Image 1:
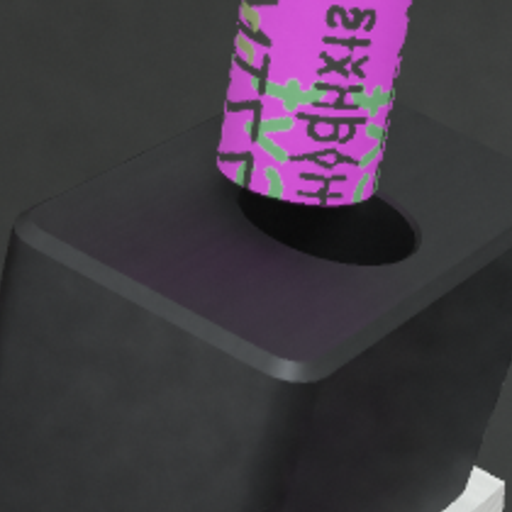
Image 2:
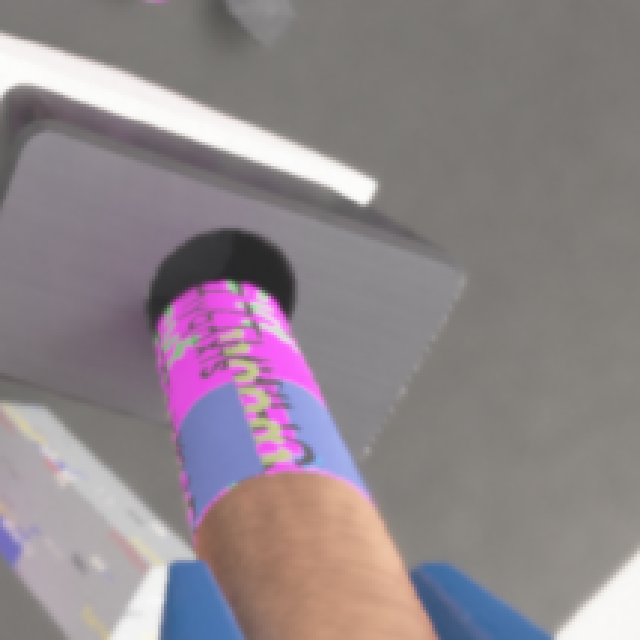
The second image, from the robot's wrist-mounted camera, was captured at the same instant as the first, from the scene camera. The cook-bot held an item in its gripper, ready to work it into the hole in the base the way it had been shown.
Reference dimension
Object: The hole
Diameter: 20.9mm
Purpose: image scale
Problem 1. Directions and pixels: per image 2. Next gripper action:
Tilt the item's tail end 6 deg to the right and 6 deg toward the top of the picture, pivoting on its leading end. Shift the item 5 mm toward the top of the picture. Then slide it straight in.
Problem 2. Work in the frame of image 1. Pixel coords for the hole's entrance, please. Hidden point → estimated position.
(328, 213)
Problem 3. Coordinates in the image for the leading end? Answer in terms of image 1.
(296, 176)
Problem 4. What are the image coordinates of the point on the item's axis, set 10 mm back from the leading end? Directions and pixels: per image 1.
(310, 92)
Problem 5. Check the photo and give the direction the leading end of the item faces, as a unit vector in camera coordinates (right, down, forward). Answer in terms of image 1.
[-0.17, 0.86, 0.48]
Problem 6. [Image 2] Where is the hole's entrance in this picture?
(220, 301)
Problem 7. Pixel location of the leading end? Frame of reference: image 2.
(219, 339)
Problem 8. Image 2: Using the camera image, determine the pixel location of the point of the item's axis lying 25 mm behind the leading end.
(252, 440)
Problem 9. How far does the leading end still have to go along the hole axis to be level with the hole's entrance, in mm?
3 mm
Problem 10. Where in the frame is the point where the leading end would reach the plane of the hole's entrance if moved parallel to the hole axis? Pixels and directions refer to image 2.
(213, 331)
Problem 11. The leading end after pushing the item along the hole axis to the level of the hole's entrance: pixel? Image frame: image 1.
(290, 198)
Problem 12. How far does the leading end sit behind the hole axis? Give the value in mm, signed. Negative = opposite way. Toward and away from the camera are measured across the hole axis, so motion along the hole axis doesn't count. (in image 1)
1
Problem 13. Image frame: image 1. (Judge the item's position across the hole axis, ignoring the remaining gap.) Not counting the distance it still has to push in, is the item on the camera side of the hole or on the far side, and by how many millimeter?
On the far side, 1 mm.
